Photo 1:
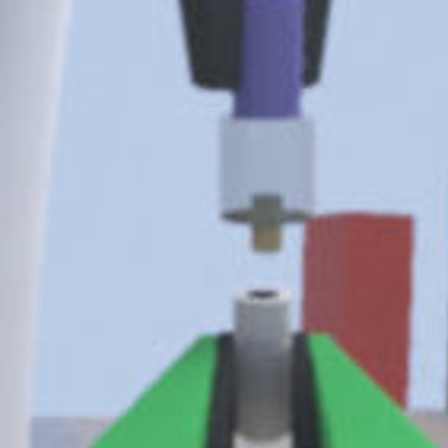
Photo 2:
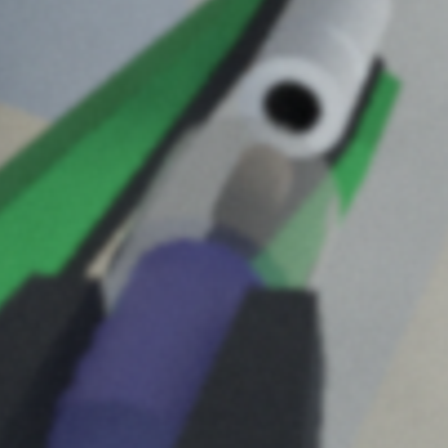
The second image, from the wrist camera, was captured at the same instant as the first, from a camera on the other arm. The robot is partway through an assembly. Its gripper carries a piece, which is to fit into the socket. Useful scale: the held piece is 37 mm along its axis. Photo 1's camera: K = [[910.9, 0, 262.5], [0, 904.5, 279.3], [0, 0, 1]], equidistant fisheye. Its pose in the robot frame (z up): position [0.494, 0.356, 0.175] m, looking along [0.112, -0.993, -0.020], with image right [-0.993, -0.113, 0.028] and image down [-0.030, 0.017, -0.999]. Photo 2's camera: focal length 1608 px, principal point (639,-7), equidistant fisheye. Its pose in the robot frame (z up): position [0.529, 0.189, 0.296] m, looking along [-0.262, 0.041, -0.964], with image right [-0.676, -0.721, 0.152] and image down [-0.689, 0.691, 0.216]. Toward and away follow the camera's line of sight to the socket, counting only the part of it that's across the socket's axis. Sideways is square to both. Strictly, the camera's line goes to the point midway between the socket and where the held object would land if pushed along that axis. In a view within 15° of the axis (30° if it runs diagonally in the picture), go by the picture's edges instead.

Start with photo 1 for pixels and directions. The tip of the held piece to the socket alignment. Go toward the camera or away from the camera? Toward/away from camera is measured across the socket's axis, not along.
away

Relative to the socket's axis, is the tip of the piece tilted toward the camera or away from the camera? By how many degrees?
0°
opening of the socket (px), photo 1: (263,294)
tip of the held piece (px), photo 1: (266,250)
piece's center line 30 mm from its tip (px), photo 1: (266,44)
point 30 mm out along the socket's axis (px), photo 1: (263,93)
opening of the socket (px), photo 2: (292,107)
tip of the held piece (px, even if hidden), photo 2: (266,166)
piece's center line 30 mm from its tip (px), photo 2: (157,396)
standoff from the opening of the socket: 0.0071 m
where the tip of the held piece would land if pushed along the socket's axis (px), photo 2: (286,124)
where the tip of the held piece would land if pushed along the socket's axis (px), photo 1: (266,297)
